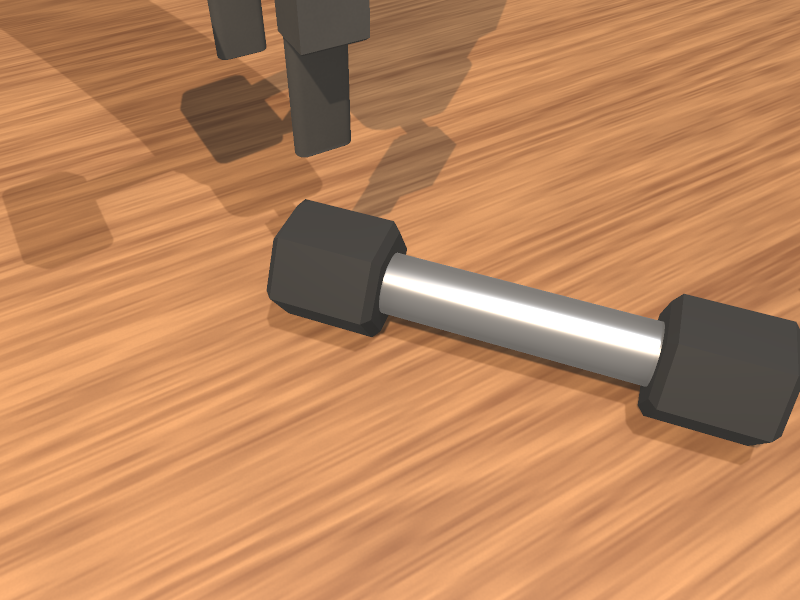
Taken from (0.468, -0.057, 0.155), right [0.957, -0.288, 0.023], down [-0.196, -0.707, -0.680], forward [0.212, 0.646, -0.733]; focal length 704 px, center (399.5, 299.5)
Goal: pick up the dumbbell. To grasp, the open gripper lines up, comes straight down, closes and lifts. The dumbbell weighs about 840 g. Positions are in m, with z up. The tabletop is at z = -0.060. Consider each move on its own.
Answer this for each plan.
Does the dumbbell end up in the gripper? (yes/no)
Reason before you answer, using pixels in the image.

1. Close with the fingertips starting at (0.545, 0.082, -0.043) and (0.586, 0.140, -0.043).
Open fingertips: (481, 358) and (523, 233)
Their height above the table: 0.017 m
Way in: clear.
The fingers overlap it by 0.015 m from their tips.
Width at the pads: 0.023 m
Once gripped, the pads press on it head-on.
Weight: about 840 g
Center of mass: (516, 317), 0.008 m horizontally from the middle of where it's gripped
The pads can hold that.
Answer: yes

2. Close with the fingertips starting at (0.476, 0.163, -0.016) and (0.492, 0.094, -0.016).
Open fingertips: (244, 192) and (326, 313)
Their height above the table: 0.044 m
Way in: clear.
Between the pads: nothing. They close 0.003 m short of it.
Answer: no

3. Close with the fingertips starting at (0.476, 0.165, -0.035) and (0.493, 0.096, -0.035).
Open fingertips: (250, 226) and (329, 345)
Their height above the table: 0.025 m
Way in: clear.
The fingers overlap it by 0.016 m from their tips.
They meet a corner or a slope.
That's too steep for friction to hold.
Answer: no

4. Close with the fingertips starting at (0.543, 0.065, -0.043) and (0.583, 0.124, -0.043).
Open fingertips: (494, 397) and (532, 260)
Their height above the table: 0.017 m
Way in: clear.
The fingers overlap it by 0.015 m from their tips.
Width at the pads: 0.024 m
Once gripped, the pads press on it head-on.
Weight: about 840 g
Center of mass: (516, 317), 0.001 m horizontally from the middle of where it's gripped
The pads can hold that.
Answer: yes

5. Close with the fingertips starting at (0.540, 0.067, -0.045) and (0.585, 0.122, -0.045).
Open fingertips: (485, 399) and (538, 267)
Their height above the table: 0.015 m
Way in: clear.
The fingers overlap it by 0.018 m from their tips.
Width at the pads: 0.024 m
Once gripped, the pads press on it head-on.
Weight: about 840 g
Center of mass: (516, 317), 0.001 m horizontally from the middle of where it's gripped
The pads can hold that.
Answer: yes

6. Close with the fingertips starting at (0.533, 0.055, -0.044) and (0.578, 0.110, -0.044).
Open fingertips: (476, 430) and (532, 287)
Their height above the table: 0.016 m
Way in: clear.
The fingers overlap it by 0.016 m from their tips.
Width at the pads: 0.023 m
Once gripped, the pads press on it head-on.
Weight: about 840 g
Center of mass: (516, 317), 0.001 m horizontally from the middle of where it's gripped
The pads can hold that.
Answer: yes
